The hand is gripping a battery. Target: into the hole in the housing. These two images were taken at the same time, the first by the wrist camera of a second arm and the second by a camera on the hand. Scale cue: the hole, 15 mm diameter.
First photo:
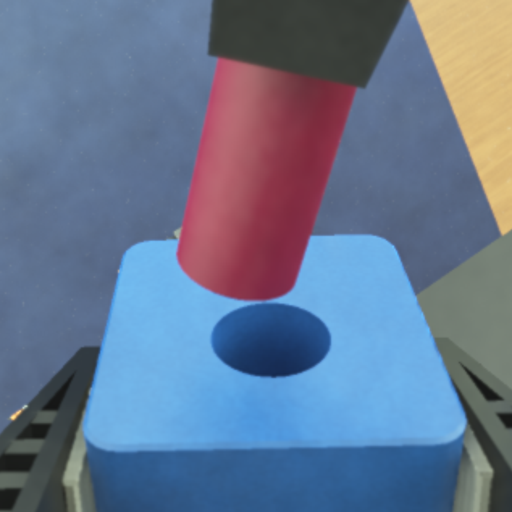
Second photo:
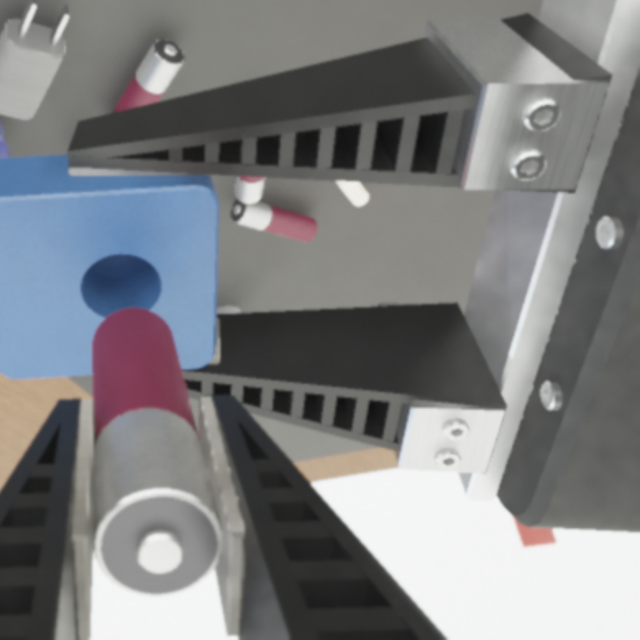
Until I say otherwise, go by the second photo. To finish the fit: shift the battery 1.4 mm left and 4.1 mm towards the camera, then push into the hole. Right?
Not yet. Tilt the battery's back end 14° away from the camera, pivoting on its leading end. Then make that move, and push it straight in.
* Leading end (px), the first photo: (236, 266)
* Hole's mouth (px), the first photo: (270, 337)
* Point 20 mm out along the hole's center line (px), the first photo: (269, 193)
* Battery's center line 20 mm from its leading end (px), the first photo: (278, 106)
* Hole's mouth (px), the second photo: (121, 288)
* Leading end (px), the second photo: (133, 344)
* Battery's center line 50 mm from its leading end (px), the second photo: (159, 547)
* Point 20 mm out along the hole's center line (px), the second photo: (126, 360)
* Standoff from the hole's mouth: 11.4 mm
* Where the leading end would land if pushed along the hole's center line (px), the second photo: (129, 305)
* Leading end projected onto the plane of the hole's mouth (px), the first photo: (238, 345)
